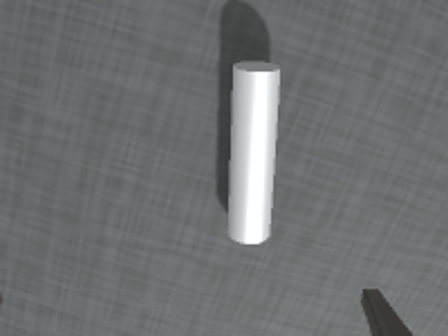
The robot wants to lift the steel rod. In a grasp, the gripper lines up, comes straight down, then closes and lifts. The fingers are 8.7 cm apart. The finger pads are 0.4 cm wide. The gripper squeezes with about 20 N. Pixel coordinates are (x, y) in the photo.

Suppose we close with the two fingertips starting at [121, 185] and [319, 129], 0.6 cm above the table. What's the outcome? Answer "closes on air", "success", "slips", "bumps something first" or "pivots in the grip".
success
